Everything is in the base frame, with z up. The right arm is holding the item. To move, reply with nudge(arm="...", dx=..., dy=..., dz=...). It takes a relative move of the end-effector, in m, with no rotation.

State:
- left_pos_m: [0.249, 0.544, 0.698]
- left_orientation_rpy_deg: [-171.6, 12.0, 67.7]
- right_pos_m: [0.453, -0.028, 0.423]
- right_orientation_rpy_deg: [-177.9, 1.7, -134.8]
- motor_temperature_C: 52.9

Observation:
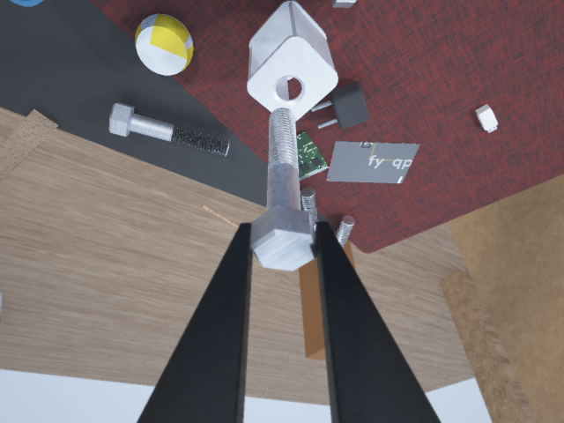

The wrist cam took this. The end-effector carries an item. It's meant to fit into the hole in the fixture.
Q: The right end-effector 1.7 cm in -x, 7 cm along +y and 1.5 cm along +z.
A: nudge(arm="right", dx=-0.017, dy=0.070, dz=0.015)
